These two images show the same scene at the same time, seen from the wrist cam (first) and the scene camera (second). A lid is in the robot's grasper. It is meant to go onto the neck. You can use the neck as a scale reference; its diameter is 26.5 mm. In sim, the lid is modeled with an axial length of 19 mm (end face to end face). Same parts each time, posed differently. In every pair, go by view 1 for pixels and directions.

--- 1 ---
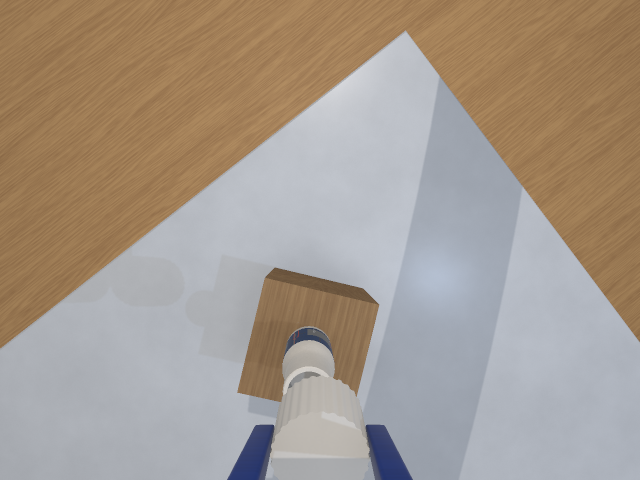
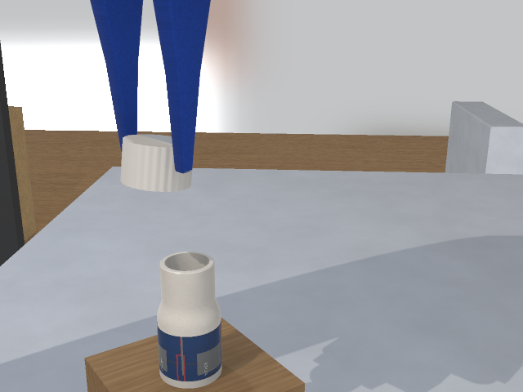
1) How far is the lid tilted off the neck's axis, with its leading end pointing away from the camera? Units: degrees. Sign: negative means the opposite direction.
-6

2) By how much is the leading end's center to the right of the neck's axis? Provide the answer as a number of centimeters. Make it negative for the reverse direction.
0.47

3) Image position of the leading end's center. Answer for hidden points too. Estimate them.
[320, 414]

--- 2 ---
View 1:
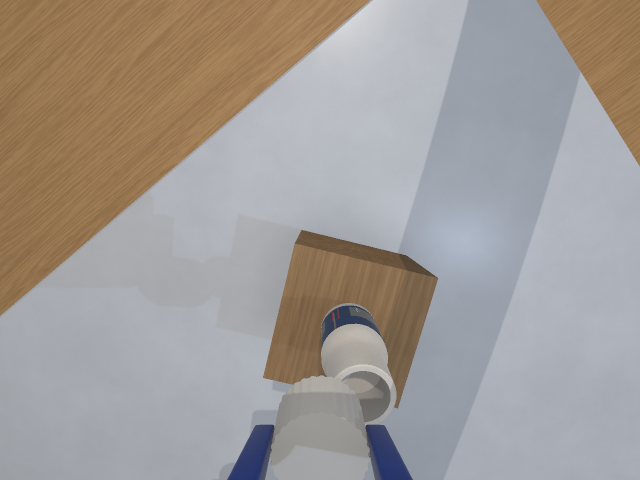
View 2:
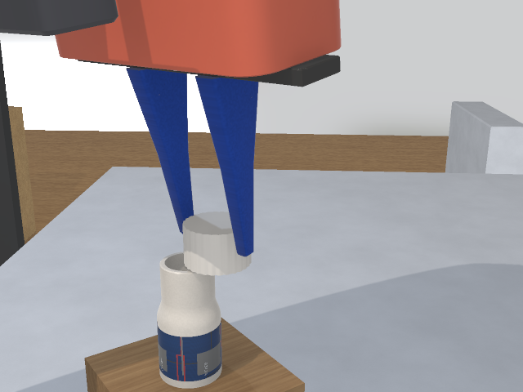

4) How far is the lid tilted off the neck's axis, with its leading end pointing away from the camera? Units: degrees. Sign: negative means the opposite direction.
0

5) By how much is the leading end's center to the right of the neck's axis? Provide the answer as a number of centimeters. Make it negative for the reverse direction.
-1.68

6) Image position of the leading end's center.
[320, 414]

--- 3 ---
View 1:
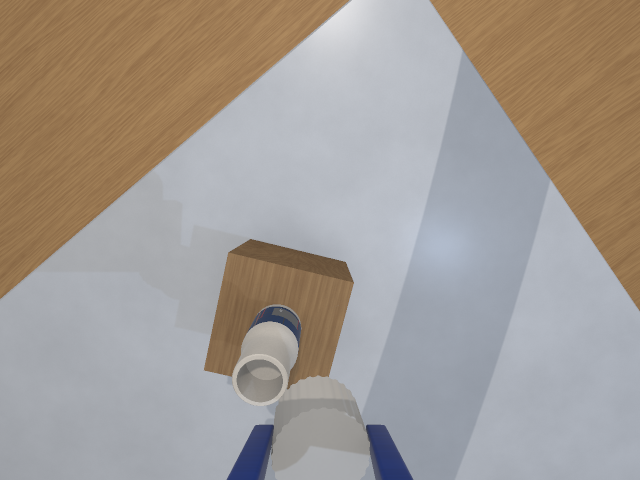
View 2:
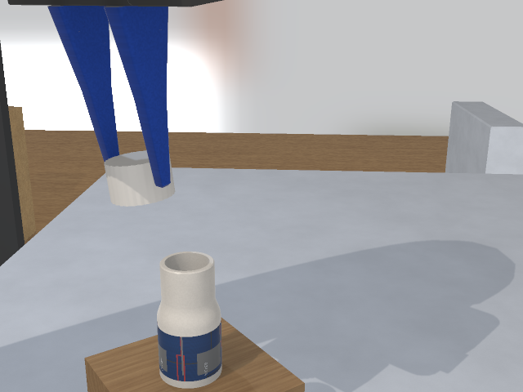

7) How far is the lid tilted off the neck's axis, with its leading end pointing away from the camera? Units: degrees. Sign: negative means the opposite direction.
4

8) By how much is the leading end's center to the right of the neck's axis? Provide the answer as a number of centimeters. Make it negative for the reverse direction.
2.59

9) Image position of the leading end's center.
[316, 416]
